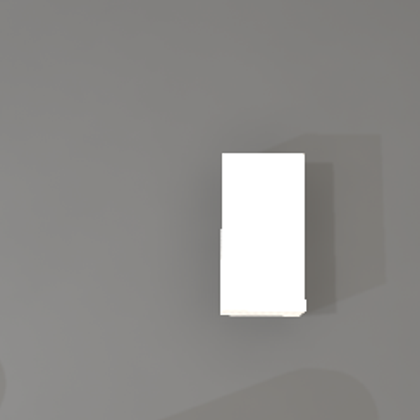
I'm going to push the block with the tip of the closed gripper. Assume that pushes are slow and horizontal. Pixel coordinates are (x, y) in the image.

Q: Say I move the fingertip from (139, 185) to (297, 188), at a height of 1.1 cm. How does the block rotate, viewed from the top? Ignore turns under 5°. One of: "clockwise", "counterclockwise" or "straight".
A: clockwise
